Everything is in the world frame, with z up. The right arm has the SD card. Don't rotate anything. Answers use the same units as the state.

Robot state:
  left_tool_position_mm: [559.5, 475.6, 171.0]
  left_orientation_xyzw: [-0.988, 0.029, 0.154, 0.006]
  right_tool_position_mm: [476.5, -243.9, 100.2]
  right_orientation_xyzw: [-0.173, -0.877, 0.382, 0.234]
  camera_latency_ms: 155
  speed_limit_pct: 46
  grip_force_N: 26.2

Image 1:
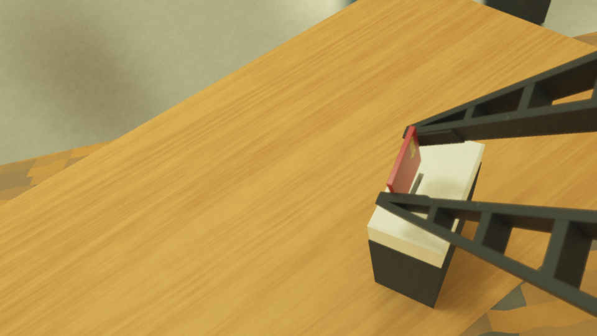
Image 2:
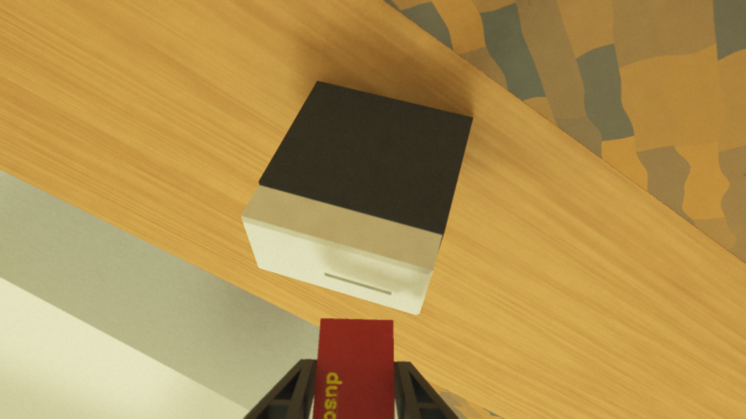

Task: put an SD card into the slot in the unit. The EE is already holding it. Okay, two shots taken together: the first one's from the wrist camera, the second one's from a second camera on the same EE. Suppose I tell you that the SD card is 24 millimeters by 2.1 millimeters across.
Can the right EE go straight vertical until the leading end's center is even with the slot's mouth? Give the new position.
[476.5, -243.9, 87.8]

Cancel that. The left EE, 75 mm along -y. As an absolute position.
[559.5, 400.6, 171.0]
